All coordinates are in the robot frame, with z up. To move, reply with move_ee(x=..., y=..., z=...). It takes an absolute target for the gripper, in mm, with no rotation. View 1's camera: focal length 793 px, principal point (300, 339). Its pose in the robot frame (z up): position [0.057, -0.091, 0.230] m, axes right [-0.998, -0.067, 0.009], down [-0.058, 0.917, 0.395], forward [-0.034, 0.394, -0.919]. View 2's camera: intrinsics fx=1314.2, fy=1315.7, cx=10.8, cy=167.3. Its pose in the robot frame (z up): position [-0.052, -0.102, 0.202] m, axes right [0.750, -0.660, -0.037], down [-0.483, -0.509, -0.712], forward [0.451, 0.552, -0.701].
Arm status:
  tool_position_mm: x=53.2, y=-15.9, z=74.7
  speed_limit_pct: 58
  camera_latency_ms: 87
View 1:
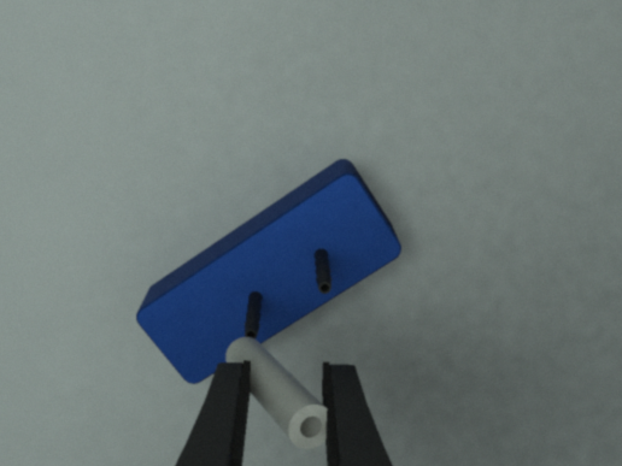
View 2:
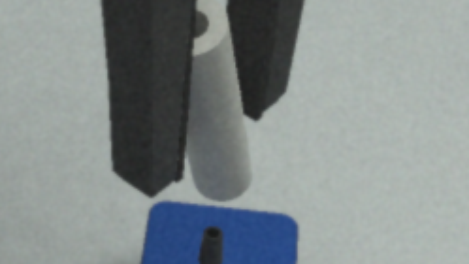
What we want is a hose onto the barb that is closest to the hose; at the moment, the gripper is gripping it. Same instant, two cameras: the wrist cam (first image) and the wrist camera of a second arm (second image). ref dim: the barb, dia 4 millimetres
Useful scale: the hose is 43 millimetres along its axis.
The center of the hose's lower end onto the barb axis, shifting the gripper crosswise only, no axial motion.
move_ee(x=52.2, y=-16.0, z=74.7)
